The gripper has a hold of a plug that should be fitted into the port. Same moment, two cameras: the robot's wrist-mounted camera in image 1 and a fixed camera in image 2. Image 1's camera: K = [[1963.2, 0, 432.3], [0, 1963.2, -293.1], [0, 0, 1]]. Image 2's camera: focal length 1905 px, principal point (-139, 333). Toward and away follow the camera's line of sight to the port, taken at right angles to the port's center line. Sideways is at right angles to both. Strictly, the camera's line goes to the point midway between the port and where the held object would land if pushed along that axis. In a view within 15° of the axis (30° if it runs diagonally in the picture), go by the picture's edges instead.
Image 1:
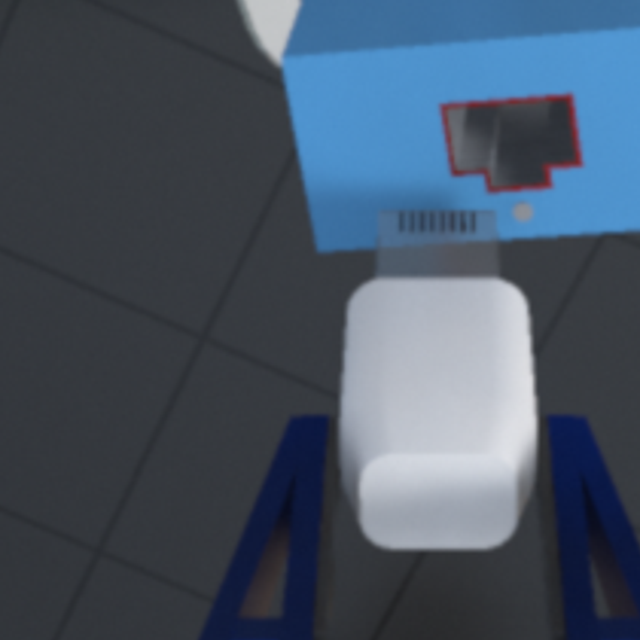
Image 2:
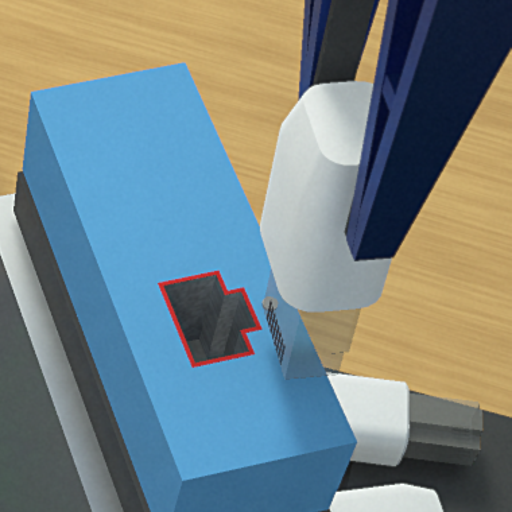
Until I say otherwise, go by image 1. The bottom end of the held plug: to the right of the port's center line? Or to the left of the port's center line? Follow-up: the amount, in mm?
Left, 5.7 mm

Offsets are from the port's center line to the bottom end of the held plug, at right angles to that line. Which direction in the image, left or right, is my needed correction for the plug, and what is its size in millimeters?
Right, 5.7 mm

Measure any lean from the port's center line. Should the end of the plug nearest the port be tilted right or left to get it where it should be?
right

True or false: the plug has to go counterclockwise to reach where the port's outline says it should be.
True.

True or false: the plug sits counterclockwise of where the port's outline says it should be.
False.

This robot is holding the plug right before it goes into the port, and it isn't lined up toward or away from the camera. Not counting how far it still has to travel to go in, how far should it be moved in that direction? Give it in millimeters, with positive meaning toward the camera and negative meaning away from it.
+10.5 mm

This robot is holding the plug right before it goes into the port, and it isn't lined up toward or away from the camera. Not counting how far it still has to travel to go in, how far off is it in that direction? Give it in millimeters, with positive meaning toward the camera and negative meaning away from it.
-10.5 mm

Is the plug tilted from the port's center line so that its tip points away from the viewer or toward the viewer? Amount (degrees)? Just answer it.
Away, 1.2°

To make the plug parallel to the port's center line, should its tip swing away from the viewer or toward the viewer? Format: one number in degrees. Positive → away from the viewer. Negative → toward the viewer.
-1.2
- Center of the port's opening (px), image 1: (511, 135)
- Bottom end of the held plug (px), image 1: (437, 237)
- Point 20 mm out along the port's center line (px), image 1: (497, 253)
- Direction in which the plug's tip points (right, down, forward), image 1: [0.00, -0.31, 0.95]
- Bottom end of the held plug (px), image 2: (299, 341)
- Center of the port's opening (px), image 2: (205, 318)
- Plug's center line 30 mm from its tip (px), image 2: (342, 170)
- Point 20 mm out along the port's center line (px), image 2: (231, 223)
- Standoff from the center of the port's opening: 3.8 mm
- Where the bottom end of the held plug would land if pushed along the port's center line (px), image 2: (293, 358)
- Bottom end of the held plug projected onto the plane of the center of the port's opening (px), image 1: (441, 216)

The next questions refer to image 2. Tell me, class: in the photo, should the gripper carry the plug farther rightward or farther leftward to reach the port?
It should carry it farther leftward.

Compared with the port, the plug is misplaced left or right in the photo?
Right
